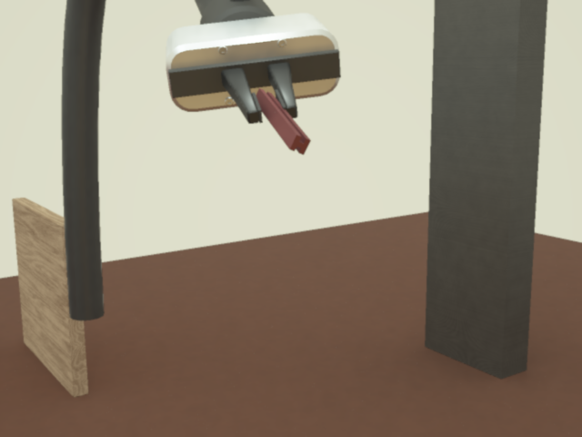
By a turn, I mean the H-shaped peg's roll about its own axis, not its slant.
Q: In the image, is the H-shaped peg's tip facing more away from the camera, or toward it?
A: toward

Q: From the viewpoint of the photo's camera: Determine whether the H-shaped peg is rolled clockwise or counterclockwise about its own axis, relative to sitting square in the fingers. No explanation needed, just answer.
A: clockwise

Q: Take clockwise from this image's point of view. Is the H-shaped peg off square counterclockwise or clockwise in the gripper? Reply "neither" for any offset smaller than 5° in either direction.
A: clockwise

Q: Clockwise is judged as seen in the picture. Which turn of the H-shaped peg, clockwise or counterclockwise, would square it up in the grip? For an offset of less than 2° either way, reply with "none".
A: counterclockwise

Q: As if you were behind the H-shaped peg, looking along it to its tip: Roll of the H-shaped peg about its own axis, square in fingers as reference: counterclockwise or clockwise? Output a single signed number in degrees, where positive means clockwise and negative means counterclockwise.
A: -31
